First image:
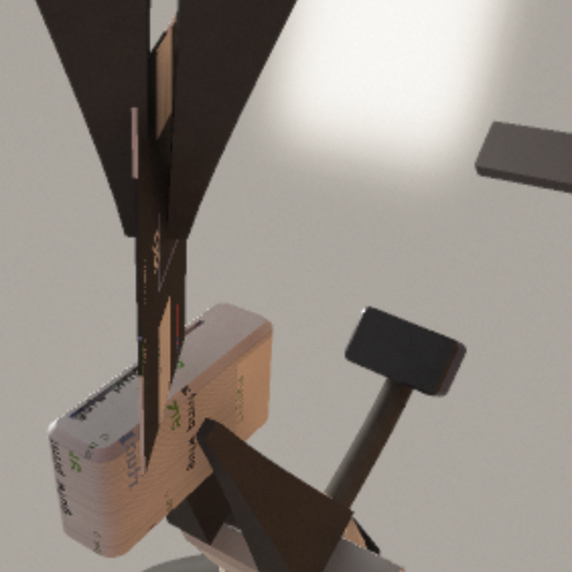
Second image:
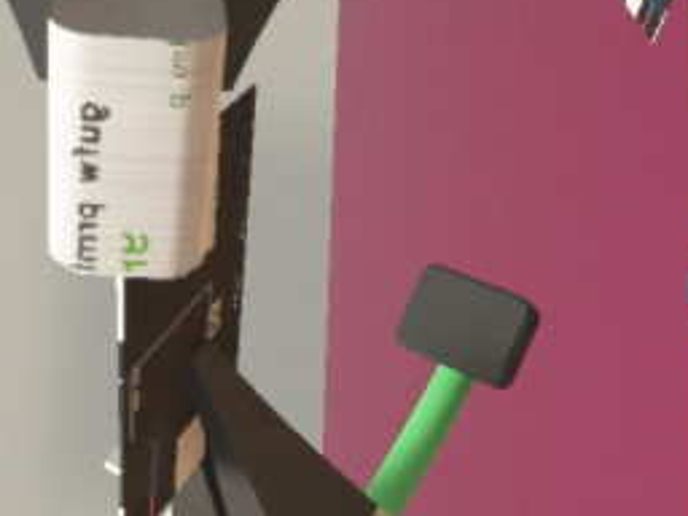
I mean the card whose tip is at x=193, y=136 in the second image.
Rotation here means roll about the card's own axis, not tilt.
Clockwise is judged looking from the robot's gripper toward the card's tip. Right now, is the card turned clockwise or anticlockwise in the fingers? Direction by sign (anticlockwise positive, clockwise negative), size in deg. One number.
-10
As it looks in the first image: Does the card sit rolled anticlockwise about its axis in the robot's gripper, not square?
No
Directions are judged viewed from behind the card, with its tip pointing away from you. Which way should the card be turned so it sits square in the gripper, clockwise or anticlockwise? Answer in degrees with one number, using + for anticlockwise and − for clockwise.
10
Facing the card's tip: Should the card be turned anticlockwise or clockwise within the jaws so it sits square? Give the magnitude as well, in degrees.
Clockwise, 10 degrees
